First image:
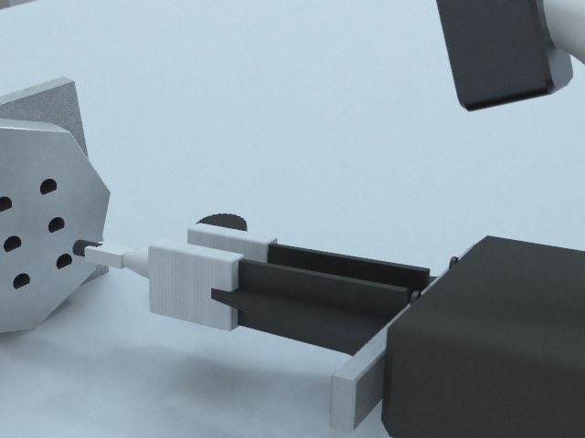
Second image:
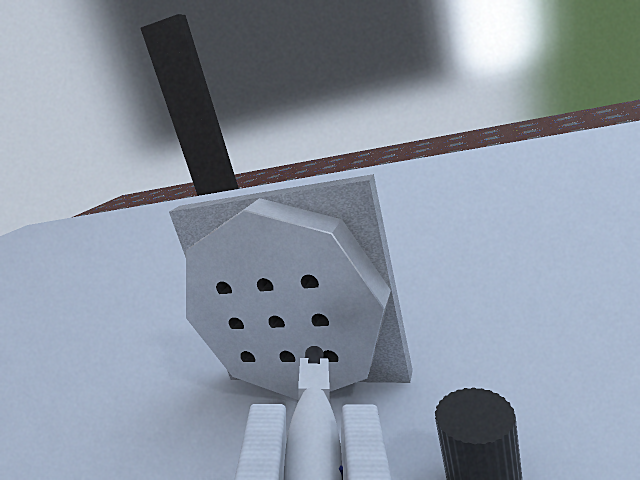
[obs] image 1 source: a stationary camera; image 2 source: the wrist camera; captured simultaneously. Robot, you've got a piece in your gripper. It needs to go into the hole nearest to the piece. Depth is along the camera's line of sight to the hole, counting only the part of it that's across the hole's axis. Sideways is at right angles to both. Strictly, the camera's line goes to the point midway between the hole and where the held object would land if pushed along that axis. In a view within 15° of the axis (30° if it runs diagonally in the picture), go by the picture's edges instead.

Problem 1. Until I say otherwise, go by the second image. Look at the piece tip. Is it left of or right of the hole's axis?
Right
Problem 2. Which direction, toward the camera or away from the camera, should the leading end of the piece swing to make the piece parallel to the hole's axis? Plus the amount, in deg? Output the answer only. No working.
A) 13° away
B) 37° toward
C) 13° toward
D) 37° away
C
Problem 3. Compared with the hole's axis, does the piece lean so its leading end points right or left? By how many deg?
Left, 14°
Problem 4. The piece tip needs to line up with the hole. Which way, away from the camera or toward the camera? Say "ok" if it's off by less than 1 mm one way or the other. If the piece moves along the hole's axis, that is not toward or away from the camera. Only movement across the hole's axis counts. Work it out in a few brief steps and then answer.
The second image: leading end at [314, 353], hole at [320, 321]
The first image: leading end at [78, 247], hole at [56, 225]
Let g be the gap along the axis, d the offset away from the second image's camera, and s the offset to the right in the second image
s ≈ 3.3 mm
In the second image it looks 10.0 mm out along the axis: 0.62 g + 0.78 d - 0.01 s = 10.0
In the first image it looks 2.5 mm across the axis (down is positive): 0.97 d - 0.25 s = 2.5
Solving: g = 11.9 mm, d = 3.4 mm
Answer: Toward
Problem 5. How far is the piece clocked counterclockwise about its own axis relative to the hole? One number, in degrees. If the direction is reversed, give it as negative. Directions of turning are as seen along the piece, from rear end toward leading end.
-14
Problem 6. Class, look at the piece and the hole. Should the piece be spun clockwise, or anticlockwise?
anticlockwise
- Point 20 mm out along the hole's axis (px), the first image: [87, 245]
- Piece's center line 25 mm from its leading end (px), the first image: [136, 260]
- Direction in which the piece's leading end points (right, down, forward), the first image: [-0.89, -0.15, 0.43]
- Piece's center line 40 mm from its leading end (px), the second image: [313, 444]
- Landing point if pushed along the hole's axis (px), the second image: [324, 332]
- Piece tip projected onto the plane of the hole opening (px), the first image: [60, 236]
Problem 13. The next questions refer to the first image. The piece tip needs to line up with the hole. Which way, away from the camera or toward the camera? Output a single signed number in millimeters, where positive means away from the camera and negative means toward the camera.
-4.0
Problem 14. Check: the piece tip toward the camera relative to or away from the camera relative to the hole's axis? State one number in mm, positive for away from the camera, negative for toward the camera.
4.0
